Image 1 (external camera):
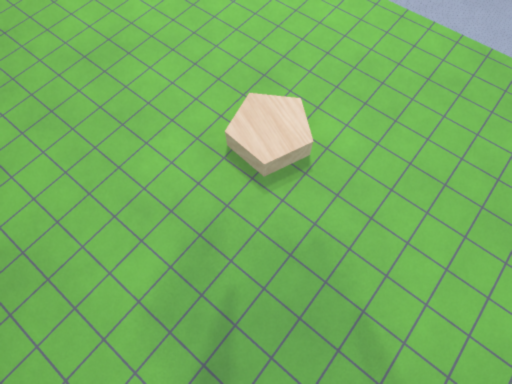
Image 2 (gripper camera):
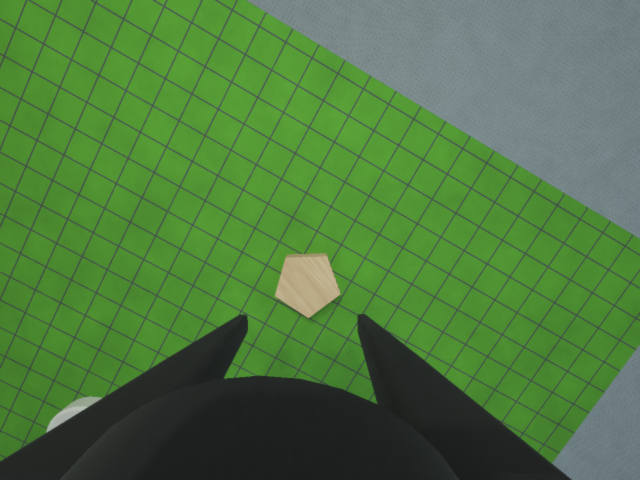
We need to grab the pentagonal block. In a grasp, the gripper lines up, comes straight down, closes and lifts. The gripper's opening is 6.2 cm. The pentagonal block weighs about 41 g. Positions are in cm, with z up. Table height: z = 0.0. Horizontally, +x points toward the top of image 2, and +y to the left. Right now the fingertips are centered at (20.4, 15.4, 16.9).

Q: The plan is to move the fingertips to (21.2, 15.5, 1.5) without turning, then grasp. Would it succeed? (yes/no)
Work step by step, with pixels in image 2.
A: Open fingertips: (281, 257) and (338, 257)
Their height above the table: 1.5 cm
Way in: clear.
The fingers overlap it by 0.5 cm from their tips.
Width at the pads: 4.7 cm
Once gripped, the pads press on it about 20° from head-on.
Weight: about 41 g
Center of mass: (307, 282), 2.8 cm horizontally from the middle of where it's gripped
The pads can hold that.
Answer: yes

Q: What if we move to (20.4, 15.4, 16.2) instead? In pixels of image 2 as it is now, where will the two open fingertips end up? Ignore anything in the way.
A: (250, 318) and (355, 318)

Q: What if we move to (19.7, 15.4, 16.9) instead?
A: (248, 335) and (357, 334)
